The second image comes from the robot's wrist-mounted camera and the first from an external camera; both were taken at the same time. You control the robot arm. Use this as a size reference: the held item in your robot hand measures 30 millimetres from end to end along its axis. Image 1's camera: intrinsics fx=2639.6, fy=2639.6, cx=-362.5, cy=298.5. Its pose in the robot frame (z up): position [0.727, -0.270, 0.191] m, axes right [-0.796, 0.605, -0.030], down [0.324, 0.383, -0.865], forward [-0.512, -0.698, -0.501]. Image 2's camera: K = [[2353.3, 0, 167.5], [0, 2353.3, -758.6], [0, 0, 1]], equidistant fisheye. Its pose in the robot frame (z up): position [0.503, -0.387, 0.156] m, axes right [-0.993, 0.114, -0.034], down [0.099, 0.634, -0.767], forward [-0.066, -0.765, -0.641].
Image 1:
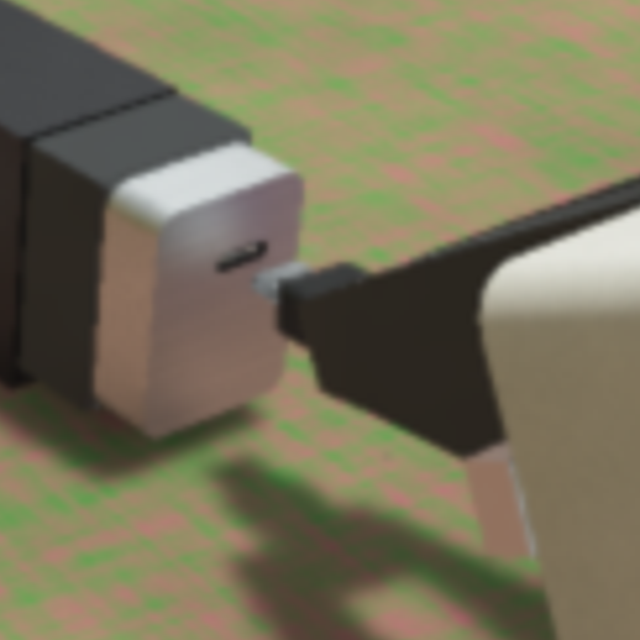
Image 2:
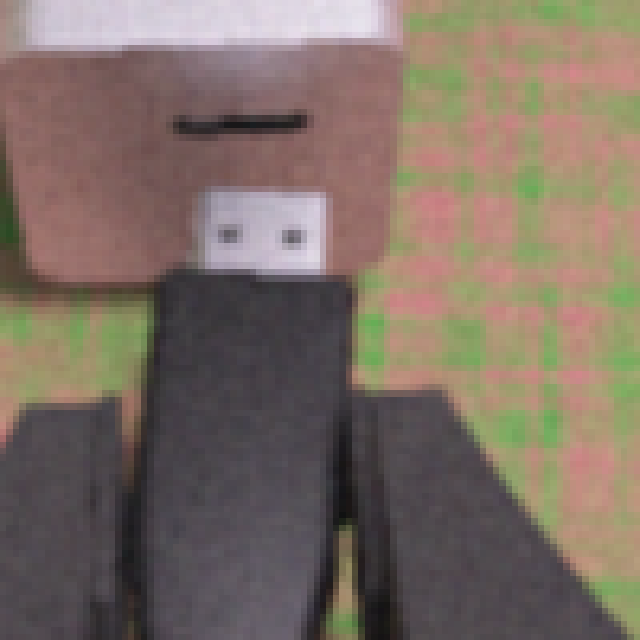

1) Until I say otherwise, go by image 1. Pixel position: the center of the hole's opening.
(242, 256)
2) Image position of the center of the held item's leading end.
(276, 275)
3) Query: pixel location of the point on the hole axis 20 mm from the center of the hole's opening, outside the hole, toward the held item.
(358, 323)
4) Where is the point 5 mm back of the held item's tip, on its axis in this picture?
(302, 290)
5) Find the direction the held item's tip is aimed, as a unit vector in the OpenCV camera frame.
[-0.43, -0.37, 0.82]
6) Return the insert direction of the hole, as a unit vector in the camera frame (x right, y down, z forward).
[-0.52, -0.41, 0.75]
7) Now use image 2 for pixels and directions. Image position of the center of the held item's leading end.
(264, 199)
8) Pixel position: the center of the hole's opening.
(241, 124)
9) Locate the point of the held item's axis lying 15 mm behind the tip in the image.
(246, 418)
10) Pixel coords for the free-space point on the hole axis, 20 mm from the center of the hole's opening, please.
(252, 423)
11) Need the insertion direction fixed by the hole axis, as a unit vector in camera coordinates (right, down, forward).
[-0.02, -0.64, 0.77]
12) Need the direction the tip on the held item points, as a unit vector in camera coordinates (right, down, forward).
[0.09, -0.58, 0.81]
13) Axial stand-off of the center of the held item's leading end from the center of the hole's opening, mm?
4.9 mm
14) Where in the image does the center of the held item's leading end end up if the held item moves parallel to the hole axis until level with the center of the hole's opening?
(261, 129)
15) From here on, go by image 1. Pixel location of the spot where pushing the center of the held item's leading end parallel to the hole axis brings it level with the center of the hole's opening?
(249, 259)
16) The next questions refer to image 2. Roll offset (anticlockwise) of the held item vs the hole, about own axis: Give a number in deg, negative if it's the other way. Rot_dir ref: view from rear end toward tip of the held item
0
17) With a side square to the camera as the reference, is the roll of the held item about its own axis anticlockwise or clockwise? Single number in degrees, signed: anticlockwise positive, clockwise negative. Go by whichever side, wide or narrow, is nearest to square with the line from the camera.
+2
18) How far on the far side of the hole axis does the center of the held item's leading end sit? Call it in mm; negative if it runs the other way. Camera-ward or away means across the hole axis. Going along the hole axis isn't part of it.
+0.8
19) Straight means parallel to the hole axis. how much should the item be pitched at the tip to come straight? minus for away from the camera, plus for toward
+5°
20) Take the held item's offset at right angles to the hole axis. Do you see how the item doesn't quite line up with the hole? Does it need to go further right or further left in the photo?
It needs to go further left.
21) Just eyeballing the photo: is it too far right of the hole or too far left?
It's too far right.
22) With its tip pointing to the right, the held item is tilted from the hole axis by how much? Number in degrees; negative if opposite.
+6
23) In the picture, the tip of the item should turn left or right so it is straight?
left
